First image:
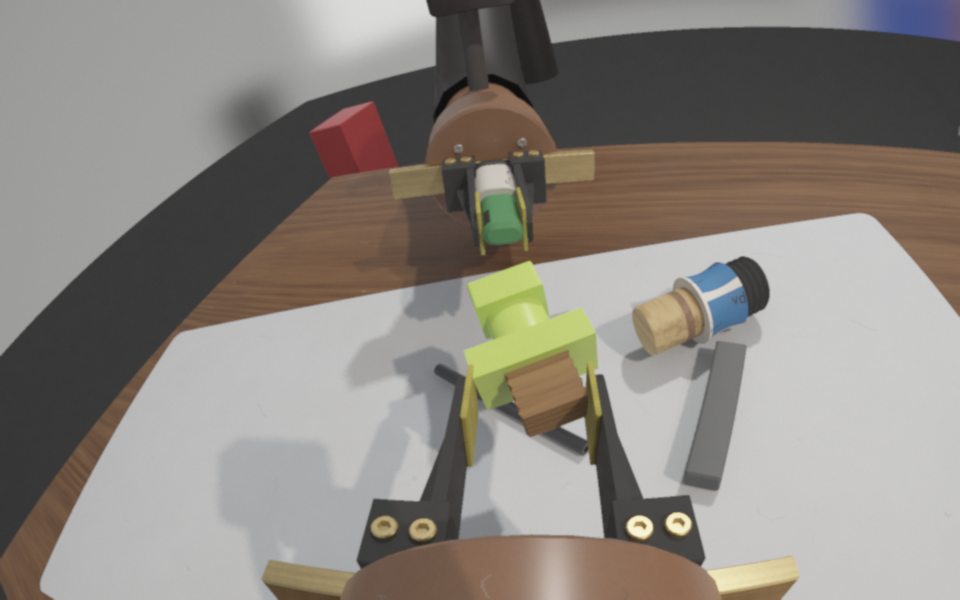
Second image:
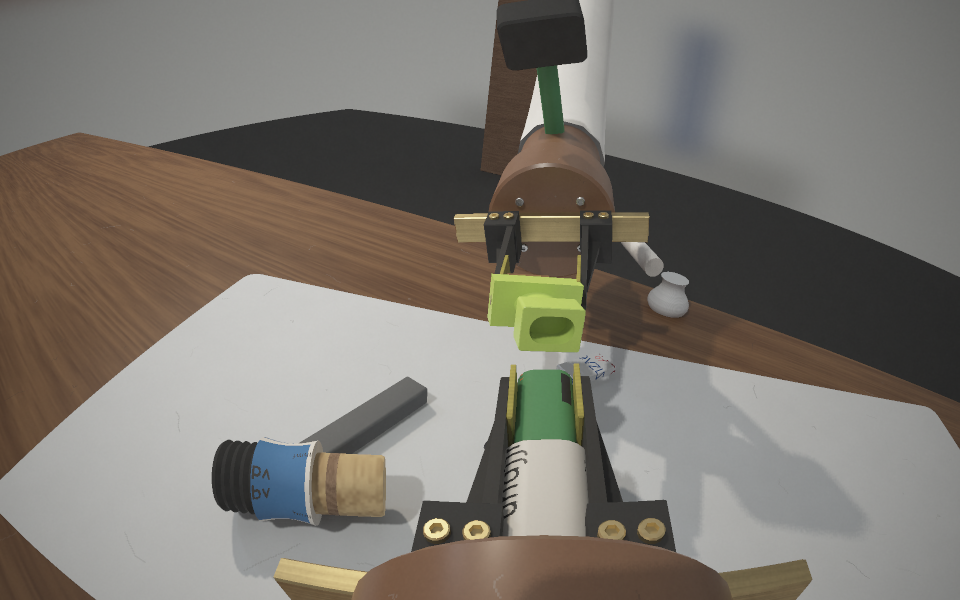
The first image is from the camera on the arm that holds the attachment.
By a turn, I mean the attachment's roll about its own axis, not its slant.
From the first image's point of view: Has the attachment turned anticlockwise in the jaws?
Yes
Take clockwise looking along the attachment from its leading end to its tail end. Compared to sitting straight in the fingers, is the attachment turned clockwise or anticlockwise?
Clockwise
